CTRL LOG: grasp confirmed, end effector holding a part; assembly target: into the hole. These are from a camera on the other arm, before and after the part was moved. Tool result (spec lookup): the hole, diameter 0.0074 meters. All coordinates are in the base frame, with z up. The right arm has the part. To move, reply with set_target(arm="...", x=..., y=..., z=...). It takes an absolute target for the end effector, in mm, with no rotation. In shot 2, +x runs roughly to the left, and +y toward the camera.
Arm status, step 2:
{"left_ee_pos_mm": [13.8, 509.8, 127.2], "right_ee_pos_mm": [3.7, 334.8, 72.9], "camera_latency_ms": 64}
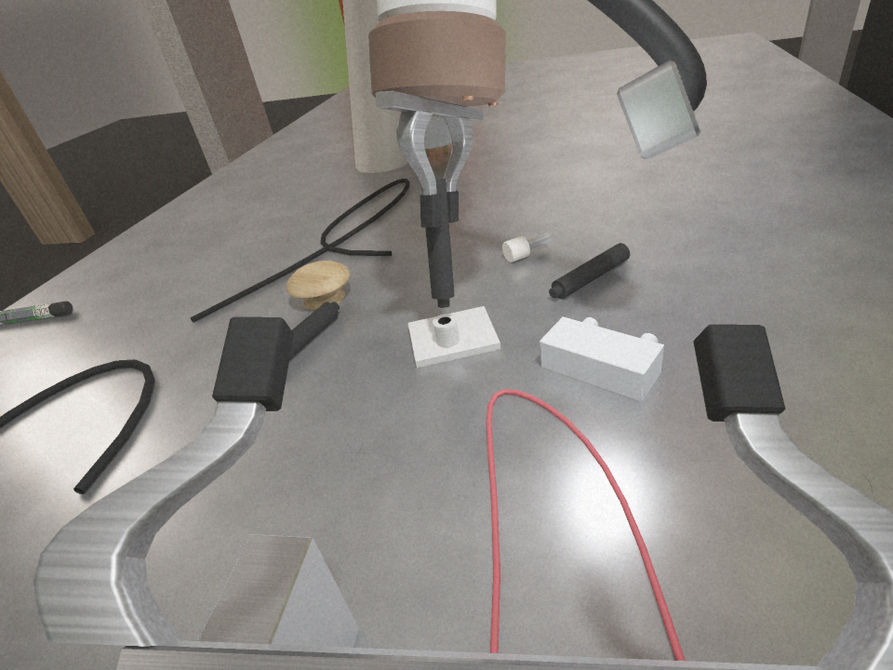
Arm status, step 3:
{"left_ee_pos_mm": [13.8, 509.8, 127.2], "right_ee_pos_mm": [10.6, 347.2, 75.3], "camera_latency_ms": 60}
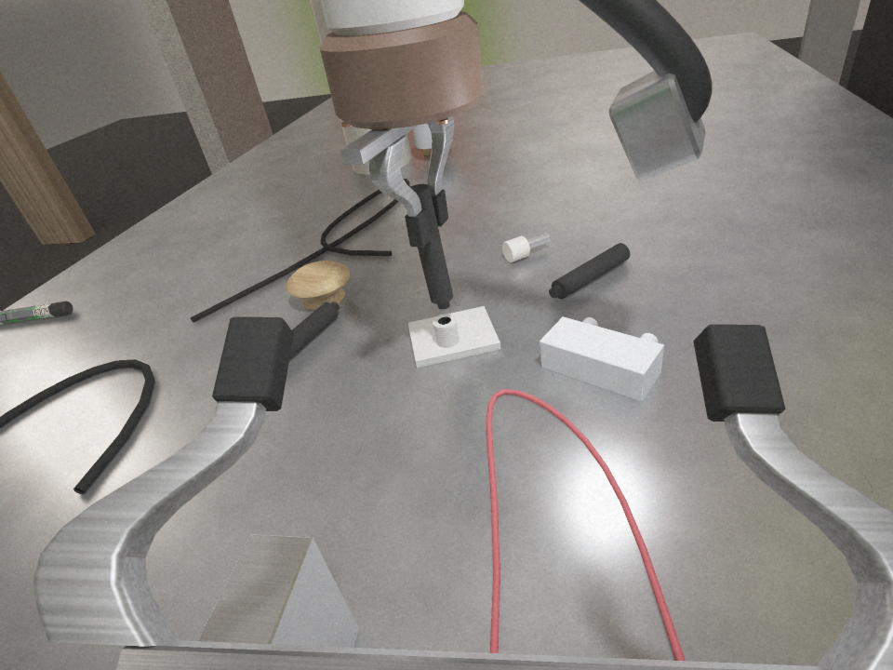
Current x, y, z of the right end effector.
[10.6, 347.2, 75.3]
